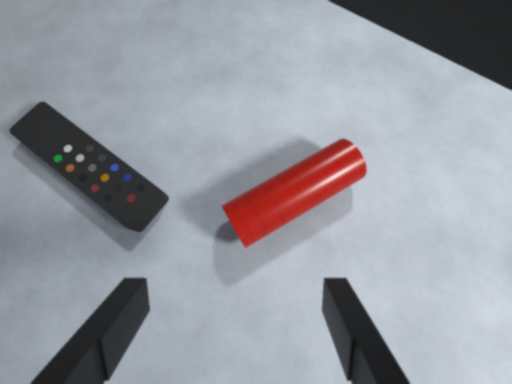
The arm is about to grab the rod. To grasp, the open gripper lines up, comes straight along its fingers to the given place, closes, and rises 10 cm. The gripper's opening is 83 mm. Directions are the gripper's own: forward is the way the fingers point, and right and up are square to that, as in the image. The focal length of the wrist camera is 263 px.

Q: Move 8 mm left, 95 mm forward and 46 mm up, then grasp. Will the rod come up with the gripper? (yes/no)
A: no

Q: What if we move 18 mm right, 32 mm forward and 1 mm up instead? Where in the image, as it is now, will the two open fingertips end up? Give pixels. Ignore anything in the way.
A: (199, 260) and (339, 260)

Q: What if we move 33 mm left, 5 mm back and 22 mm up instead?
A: (66, 256) and (253, 256)
